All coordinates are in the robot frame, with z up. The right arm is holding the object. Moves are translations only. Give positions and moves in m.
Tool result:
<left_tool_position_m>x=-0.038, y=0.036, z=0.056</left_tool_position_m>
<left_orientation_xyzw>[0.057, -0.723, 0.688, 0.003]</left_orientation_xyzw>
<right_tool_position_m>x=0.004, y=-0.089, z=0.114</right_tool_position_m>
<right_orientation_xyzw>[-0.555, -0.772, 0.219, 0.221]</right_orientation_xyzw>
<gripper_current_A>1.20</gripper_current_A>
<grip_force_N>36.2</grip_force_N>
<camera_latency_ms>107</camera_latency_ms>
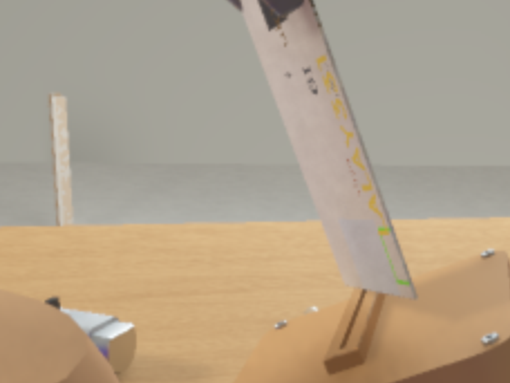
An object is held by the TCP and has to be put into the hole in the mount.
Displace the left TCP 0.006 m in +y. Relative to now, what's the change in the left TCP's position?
x=0.000, y=0.006, z=0.000

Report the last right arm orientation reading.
[-0.555, -0.772, 0.219, 0.221]
